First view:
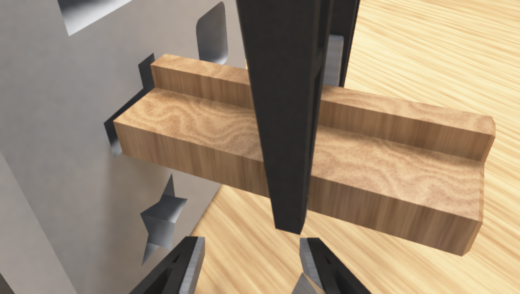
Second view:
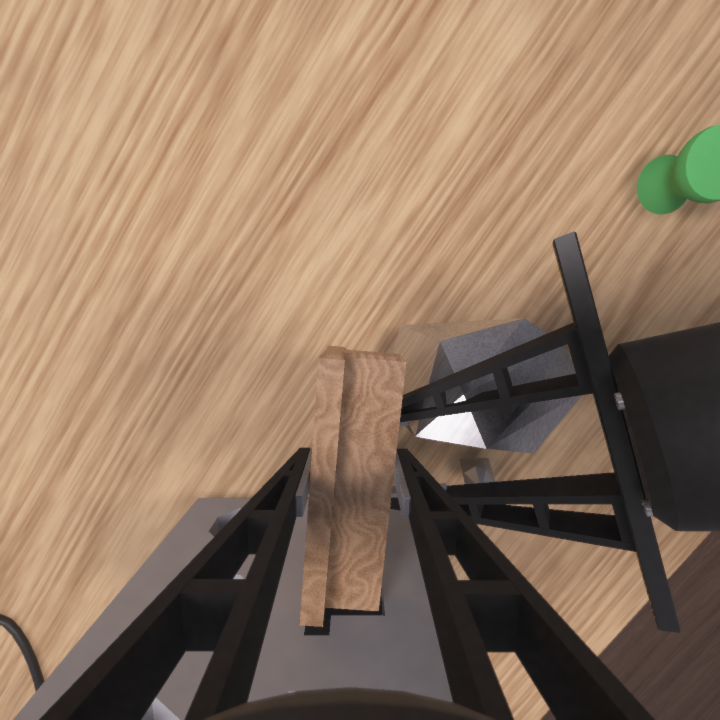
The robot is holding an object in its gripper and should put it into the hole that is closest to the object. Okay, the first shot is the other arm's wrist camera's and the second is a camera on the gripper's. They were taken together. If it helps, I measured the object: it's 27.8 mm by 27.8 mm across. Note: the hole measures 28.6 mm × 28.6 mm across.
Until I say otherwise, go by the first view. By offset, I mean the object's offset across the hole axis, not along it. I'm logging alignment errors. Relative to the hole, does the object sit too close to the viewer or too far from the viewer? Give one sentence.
It sits too far from the viewer.
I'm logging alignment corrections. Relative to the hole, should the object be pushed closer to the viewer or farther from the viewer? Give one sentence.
It should be pushed closer to the viewer.
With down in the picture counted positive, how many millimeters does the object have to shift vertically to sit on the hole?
1 mm
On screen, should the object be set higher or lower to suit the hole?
lower
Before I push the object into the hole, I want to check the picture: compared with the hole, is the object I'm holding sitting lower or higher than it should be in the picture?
higher
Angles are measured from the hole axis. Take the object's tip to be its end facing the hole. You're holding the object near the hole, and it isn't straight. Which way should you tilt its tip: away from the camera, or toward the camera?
toward
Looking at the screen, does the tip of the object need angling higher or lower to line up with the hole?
Lower
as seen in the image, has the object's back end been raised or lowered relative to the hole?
it's been lowered.
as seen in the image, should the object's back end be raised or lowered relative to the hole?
it should be raised.
